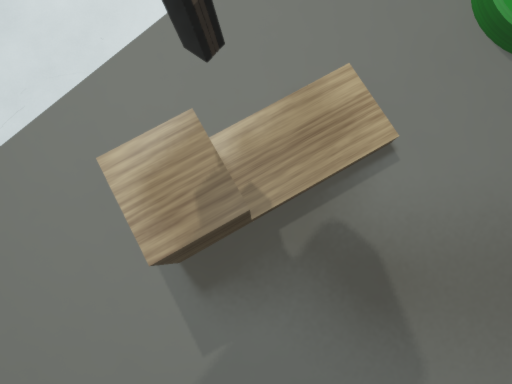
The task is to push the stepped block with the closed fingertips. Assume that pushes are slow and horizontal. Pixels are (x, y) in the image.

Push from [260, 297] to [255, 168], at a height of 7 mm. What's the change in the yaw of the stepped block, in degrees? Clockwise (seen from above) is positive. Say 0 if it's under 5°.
-21
